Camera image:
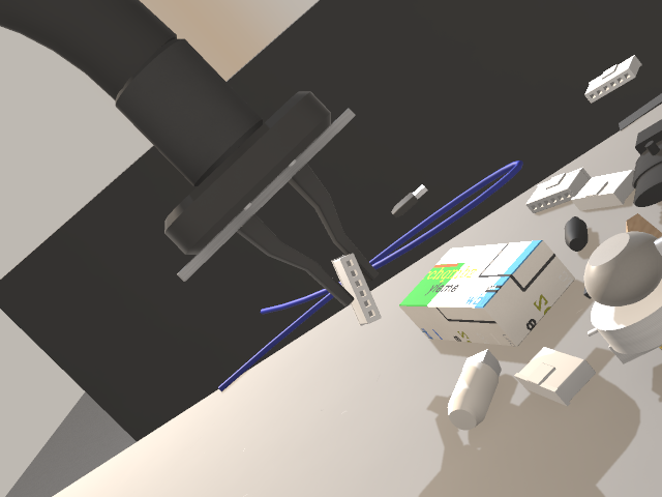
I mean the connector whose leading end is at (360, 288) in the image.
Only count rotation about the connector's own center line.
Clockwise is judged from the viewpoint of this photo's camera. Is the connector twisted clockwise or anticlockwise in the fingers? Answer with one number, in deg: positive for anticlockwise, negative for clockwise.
-21
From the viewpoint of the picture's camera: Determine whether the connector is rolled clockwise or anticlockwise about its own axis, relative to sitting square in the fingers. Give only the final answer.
Clockwise
